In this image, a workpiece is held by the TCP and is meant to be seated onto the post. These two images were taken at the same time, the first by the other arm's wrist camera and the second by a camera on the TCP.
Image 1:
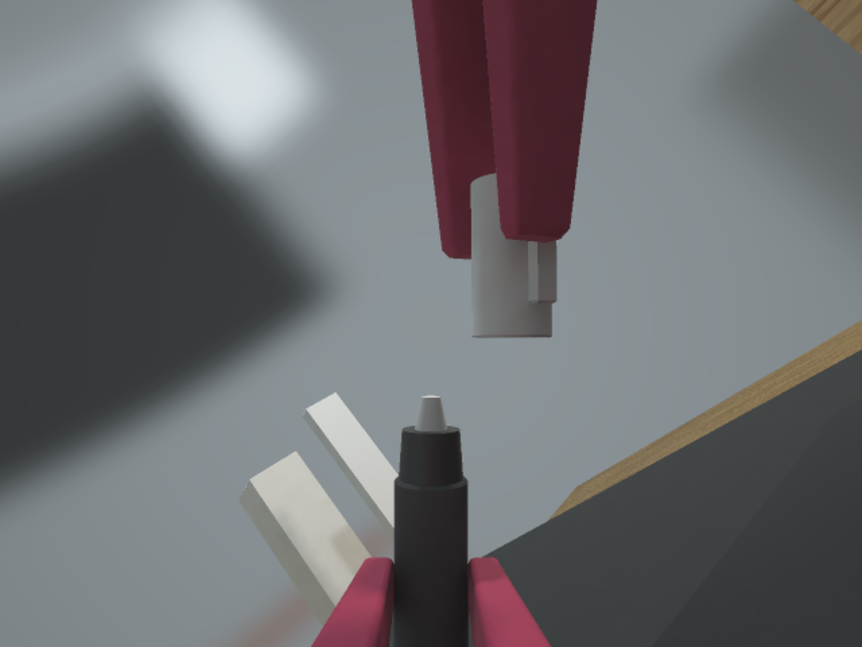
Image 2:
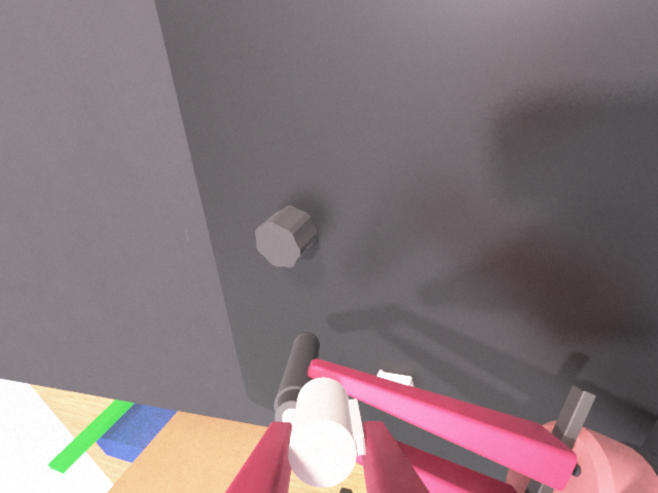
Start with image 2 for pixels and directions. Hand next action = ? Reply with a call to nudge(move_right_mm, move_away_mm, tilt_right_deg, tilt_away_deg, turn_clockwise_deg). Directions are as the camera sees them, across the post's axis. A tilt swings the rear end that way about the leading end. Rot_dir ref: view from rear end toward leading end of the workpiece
nudge(-9.5, 13.6, 0, 0, 0)

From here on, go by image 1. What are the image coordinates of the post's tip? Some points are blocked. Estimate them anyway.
[430, 396]

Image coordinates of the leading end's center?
[511, 337]

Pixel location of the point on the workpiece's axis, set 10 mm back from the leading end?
[511, 286]

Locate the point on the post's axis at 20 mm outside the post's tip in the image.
[430, 299]

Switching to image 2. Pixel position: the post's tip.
[290, 426]

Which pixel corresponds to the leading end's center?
[323, 403]

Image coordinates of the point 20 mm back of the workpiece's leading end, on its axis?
[322, 433]

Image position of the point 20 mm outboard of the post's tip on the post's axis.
[284, 457]

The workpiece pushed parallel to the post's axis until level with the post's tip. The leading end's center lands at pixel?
[323, 389]

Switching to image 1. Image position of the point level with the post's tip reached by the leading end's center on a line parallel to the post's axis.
[511, 399]

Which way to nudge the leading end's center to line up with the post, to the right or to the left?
left

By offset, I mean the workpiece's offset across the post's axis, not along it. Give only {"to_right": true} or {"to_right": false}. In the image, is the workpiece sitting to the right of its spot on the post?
{"to_right": true}

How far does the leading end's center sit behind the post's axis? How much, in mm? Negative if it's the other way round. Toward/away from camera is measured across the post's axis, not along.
-4.0
